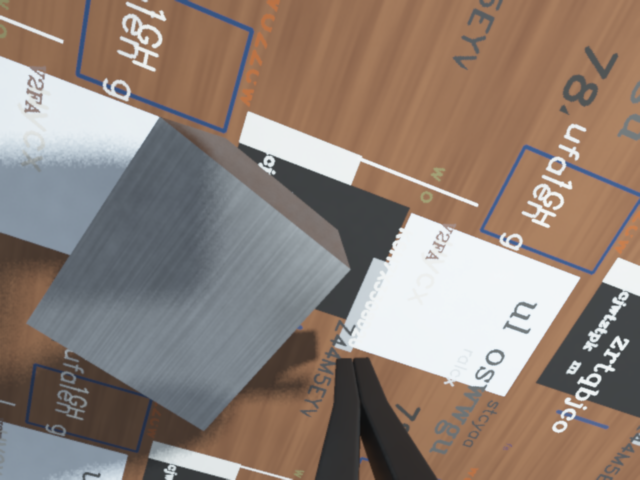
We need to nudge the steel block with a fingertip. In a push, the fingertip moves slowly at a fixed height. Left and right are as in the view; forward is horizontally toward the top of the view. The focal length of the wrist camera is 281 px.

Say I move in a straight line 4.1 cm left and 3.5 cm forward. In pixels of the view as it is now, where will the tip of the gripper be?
[233, 288]

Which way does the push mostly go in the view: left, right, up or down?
left

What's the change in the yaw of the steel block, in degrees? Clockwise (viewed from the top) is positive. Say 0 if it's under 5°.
0
